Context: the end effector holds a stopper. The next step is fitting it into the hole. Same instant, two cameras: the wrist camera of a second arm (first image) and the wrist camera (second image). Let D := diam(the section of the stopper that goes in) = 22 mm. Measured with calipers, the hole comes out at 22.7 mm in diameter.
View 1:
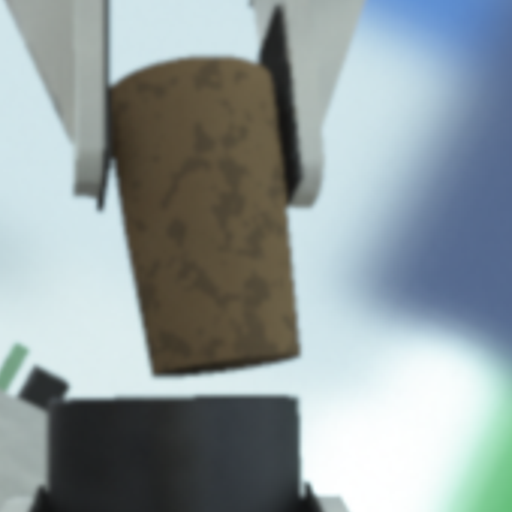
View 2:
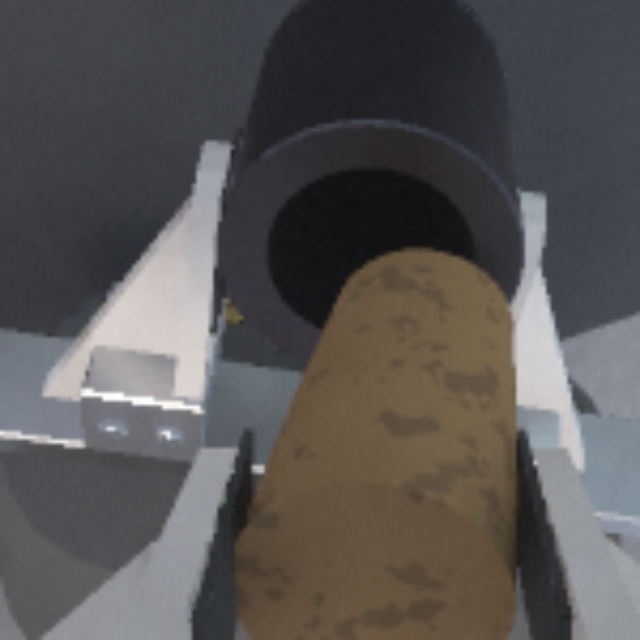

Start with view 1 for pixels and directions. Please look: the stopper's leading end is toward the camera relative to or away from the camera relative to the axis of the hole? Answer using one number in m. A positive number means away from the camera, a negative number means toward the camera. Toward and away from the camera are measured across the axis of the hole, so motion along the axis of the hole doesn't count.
-0.0051

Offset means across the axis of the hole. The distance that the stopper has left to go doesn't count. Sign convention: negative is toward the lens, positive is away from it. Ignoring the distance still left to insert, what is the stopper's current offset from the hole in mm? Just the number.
-5.1

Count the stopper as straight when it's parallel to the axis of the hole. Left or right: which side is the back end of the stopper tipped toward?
Left

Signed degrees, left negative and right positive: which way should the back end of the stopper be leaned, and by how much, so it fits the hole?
+7°

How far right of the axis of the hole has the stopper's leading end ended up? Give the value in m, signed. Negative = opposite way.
0.0070

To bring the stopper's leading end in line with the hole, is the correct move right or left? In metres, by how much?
left, 0.0070 m

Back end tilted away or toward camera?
away

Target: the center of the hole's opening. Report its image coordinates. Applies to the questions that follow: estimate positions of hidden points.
(174, 398)

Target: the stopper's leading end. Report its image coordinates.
(226, 366)

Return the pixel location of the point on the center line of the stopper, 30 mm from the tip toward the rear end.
(195, 148)

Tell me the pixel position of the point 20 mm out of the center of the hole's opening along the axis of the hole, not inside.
(172, 252)

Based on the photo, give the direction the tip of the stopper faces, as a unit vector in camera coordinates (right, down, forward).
[0.13, 0.97, -0.20]

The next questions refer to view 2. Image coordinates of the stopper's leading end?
(423, 327)

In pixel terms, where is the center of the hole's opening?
(370, 258)

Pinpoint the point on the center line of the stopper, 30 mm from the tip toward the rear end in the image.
(384, 524)

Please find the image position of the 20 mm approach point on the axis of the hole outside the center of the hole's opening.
(362, 378)

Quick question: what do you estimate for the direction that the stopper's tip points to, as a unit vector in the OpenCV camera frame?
[0.10, -0.42, 0.90]

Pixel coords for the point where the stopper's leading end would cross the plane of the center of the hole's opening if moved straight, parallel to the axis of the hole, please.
(424, 306)

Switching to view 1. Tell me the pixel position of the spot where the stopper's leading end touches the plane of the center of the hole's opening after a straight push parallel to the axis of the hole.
(227, 396)

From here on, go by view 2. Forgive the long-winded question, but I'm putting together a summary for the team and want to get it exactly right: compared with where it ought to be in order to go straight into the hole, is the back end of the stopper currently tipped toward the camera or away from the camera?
Toward

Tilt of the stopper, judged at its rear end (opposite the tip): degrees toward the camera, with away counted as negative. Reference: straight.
3°
